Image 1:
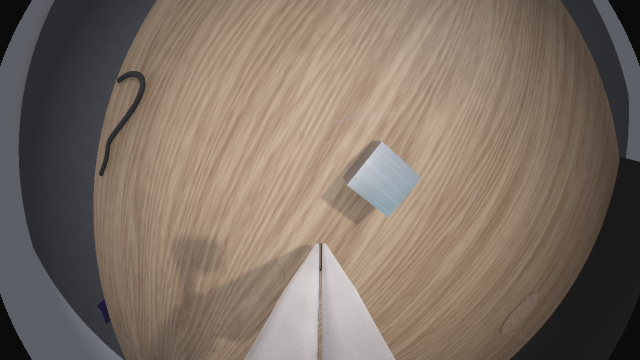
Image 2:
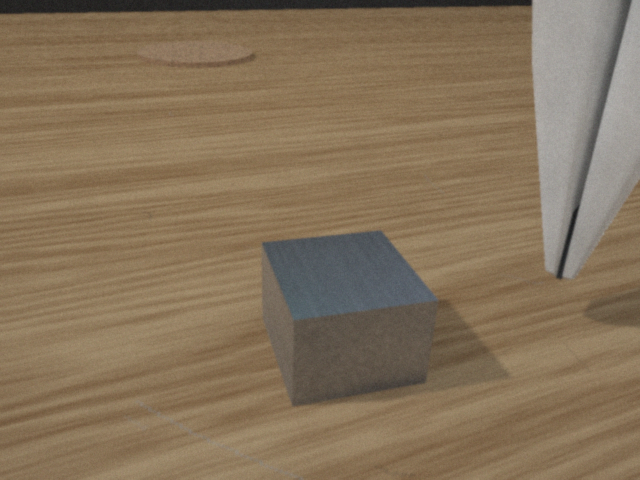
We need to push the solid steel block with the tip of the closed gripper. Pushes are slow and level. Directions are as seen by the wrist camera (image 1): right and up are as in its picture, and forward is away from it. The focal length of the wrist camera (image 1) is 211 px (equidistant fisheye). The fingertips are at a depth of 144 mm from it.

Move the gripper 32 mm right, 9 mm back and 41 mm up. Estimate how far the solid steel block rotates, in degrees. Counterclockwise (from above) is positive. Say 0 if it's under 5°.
0

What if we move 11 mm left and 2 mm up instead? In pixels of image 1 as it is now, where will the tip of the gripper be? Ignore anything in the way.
[305, 245]

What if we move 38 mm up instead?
[320, 195]

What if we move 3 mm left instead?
[316, 248]
